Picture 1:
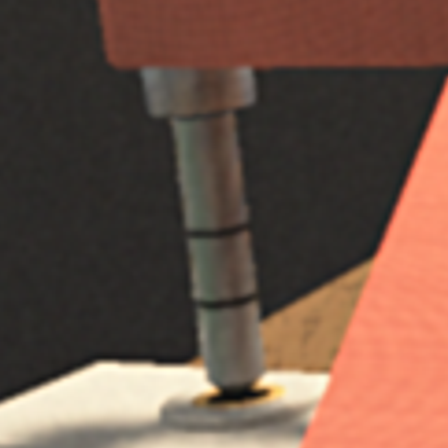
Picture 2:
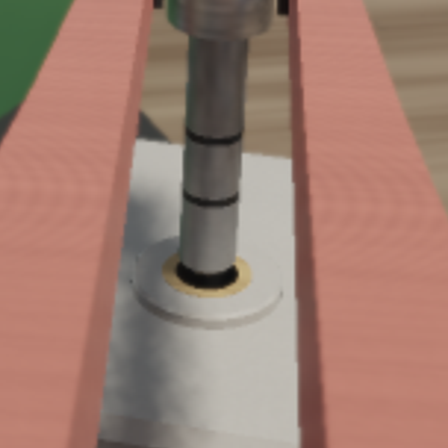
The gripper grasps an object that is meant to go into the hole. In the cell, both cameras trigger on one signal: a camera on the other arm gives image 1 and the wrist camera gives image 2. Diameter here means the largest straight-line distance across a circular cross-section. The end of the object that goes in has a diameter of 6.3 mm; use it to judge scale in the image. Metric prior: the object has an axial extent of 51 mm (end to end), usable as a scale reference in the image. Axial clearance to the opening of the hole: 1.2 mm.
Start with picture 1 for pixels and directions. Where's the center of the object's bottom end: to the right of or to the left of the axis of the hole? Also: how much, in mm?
0 mm
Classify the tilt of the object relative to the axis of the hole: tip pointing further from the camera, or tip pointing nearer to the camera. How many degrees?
0 degrees
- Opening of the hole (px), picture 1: (238, 395)
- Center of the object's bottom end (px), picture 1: (237, 385)
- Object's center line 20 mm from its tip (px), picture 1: (213, 199)
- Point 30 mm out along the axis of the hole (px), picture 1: (203, 116)
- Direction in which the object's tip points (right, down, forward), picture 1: [0.12, 0.98, 0.15]
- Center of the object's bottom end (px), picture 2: (207, 263)
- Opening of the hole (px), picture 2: (207, 272)
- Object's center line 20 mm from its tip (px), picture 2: (215, 102)
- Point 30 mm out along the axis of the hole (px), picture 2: (219, 27)
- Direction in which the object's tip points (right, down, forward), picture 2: [-0.02, 0.93, 0.36]
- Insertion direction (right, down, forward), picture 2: [-0.02, 0.93, 0.36]
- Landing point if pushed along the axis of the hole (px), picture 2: (206, 272)
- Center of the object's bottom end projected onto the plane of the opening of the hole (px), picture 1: (238, 396)
